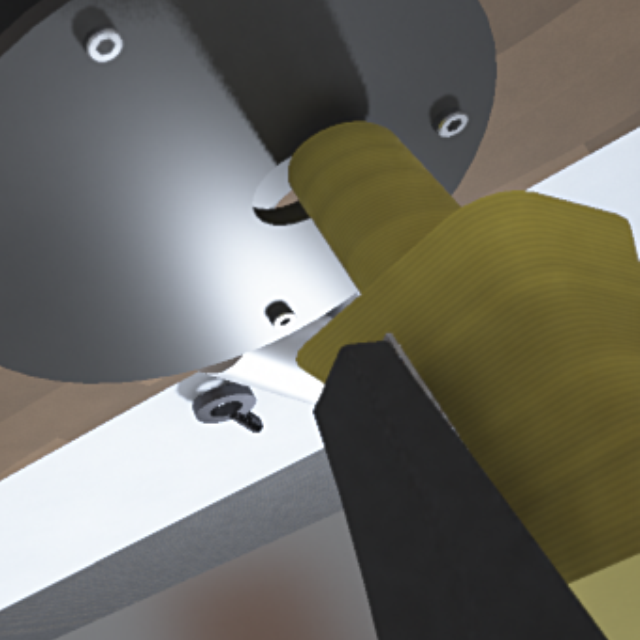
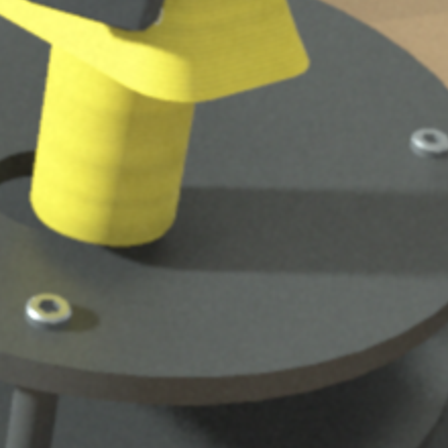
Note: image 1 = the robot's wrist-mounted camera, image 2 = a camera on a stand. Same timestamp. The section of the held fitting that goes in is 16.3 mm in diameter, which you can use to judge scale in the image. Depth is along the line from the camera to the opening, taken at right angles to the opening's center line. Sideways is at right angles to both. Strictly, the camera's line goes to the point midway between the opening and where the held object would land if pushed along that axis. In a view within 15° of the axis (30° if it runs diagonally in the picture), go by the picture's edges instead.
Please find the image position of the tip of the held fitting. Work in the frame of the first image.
(339, 159)
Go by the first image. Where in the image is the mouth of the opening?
(301, 188)
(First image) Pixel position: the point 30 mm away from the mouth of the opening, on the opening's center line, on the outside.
(465, 373)
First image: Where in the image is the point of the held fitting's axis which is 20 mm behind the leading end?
(431, 277)
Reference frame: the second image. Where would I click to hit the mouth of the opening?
(55, 190)
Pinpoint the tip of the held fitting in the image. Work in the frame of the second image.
(102, 211)
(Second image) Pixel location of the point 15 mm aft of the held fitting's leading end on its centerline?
(121, 91)
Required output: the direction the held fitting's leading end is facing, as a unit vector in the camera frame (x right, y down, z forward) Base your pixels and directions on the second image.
[-0.13, 0.86, 0.49]
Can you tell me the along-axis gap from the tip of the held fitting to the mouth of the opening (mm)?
1.8
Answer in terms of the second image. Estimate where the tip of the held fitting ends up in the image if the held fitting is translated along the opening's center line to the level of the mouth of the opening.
(99, 224)
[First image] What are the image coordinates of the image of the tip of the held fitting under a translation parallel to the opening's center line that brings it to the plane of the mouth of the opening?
(331, 151)
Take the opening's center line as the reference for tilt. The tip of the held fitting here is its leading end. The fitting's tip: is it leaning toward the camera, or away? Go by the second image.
toward
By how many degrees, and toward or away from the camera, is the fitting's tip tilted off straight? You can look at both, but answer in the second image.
7.3 degrees, toward the camera.
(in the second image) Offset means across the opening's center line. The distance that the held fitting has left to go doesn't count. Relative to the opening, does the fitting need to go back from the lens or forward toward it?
Back from the lens, 5.5 mm.
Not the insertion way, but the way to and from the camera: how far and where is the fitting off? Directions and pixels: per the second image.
5.5 mm too close to the camera
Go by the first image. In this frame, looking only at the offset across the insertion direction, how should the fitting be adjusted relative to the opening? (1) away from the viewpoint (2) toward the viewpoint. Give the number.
1
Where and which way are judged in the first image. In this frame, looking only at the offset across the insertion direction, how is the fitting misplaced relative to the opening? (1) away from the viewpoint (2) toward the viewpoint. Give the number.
2
